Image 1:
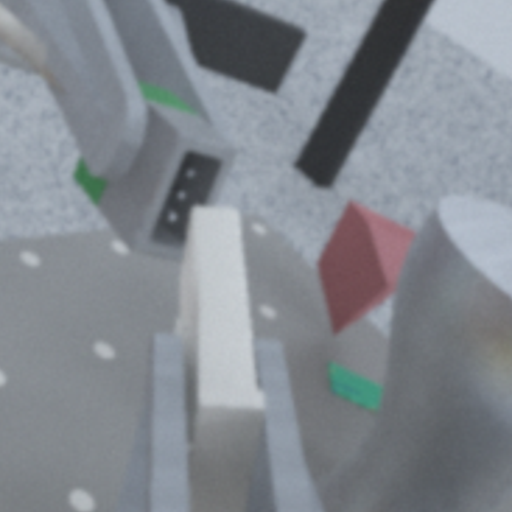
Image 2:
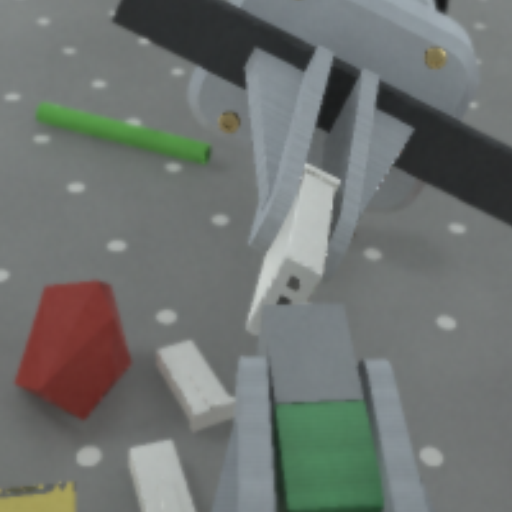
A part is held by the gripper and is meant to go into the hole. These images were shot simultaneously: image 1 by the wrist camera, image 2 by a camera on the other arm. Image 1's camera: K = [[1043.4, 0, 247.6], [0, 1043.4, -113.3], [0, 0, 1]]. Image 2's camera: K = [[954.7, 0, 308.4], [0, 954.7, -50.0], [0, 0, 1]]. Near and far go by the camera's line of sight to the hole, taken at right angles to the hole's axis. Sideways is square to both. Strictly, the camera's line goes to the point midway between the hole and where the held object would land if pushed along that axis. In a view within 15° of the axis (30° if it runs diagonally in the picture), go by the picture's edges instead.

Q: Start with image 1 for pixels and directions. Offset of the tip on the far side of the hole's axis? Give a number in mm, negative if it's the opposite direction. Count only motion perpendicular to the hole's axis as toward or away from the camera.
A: 1.1
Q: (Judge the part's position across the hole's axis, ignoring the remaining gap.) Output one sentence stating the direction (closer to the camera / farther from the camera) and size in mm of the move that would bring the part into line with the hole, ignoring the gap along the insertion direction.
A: Move it 1.1 mm closer to the camera.
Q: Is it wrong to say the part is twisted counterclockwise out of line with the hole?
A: No
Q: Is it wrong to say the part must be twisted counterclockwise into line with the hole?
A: Yes
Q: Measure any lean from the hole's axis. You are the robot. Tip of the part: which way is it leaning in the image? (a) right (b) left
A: a
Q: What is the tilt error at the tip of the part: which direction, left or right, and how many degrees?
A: Right, 24°
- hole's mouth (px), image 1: (186, 200)
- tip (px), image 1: (208, 247)
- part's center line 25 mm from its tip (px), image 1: (219, 421)
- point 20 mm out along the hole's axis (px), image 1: (259, 276)
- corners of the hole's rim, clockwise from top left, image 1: (186, 148), (224, 159), (186, 250), (147, 241)
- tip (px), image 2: (283, 302)
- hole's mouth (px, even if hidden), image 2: (295, 347)
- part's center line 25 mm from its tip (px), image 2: (301, 219)
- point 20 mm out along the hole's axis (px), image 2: (276, 224)
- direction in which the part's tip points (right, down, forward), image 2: [-0.08, 0.15, -0.99]
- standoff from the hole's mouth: 8.6 mm
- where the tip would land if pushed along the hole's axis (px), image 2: (292, 360)
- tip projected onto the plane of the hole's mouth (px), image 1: (180, 216)
